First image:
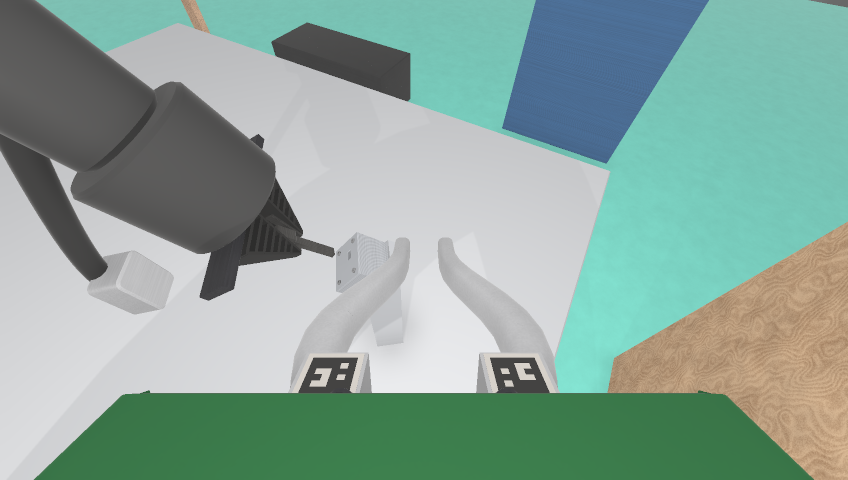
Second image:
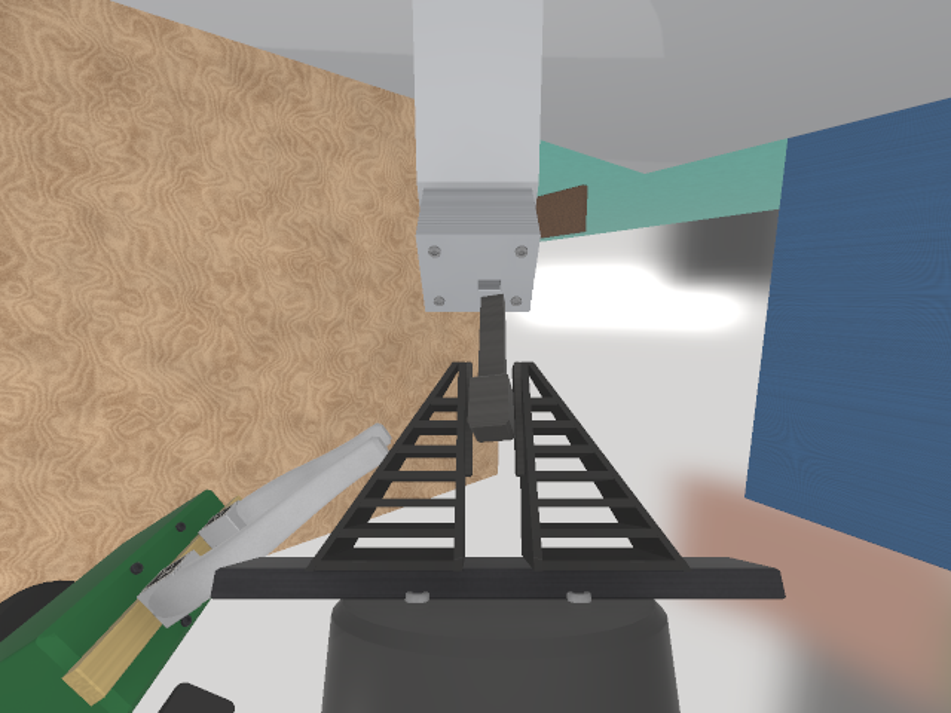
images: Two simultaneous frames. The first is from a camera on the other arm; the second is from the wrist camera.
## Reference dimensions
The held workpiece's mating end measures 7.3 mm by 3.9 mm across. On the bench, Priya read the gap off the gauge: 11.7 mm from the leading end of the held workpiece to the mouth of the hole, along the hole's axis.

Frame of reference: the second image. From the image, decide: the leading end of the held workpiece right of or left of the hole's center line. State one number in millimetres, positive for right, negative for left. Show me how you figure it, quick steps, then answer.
Leading end at [493, 299], hole at [489, 285]
Gap along the axis ≈ 11.7 mm
Pushed straight in, it lands at [492, 276]
Its miss has a component of 3.1 px right
Scale that way ≈ 2.91 px/mm
Offset = 3.1 / 2.91 = 1.1 mm
Answer: 1.1
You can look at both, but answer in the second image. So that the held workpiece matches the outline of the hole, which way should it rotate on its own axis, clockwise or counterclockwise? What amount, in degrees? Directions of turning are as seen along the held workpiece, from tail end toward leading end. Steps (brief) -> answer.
Across its leading end, its midline runs from [481, 300] to [504, 297]
Matched to the hole, that would run from [481, 298] to [504, 299]
So it's rolled about 13° counterclockwise
Answer: 13 degrees clockwise
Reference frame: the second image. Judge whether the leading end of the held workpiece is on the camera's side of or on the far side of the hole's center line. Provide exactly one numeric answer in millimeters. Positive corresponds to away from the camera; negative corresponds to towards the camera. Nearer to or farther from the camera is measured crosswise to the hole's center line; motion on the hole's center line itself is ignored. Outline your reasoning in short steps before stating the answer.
The second image: leading end at [493, 299], hole at [489, 285]
The first image: leading end at [333, 252], hole at [349, 255]
Let g be the gap along the axis, d the offset away from the second image's camera, and s the offset to the right in the second image
s ≈ 1.0 mm
In the second image it looks 4.3 mm out along the axis: 0.64 g + 0.77 d = 4.3
In the first image it looks 12.2 mm out along the axis: 0.89 g - 0.34 d + 0.3 s = 12.2
Solving: g = 11.8 mm, d = -4.2 mm
Answer: -4.2
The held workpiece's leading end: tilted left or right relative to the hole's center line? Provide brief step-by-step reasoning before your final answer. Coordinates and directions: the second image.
Leading end at [493, 299]
30 mm back along its center line: [492, 375]
If it were straight, that would be at [496, 372]
The difference has a component of 3.8 px left
At about 3.65 px/mm, that's 3.8 / 3.65 = 1.0 mm
Its tail end leans asin(1.0 / 30) = 2° that way, so its leading end points right
Answer: Right
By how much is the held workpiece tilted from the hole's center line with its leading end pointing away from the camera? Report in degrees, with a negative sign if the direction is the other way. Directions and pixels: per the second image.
-2
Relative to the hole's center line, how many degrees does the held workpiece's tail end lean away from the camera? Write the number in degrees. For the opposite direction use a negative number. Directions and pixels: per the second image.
2
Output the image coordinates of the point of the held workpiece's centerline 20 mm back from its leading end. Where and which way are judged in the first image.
[309, 245]
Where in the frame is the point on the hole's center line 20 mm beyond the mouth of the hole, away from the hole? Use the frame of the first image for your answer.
[326, 247]
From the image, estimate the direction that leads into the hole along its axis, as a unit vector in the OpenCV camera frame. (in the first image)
[0.73, 0.30, 0.62]
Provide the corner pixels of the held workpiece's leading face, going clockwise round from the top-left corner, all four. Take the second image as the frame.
[480, 296], [503, 293], [505, 301], [483, 305]
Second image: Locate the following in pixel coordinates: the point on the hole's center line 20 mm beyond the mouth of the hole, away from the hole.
[490, 326]
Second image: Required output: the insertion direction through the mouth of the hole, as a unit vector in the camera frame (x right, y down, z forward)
[0.00, -0.77, 0.64]
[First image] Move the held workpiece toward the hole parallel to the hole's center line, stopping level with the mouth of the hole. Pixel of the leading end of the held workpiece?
[346, 256]
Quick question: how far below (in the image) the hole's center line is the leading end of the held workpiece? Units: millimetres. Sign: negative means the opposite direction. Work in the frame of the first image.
2.0
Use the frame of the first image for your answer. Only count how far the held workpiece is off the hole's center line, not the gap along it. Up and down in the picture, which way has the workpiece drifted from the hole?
Down
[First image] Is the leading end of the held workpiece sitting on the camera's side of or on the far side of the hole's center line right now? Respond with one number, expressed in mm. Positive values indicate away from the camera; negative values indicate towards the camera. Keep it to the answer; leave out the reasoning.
3.8
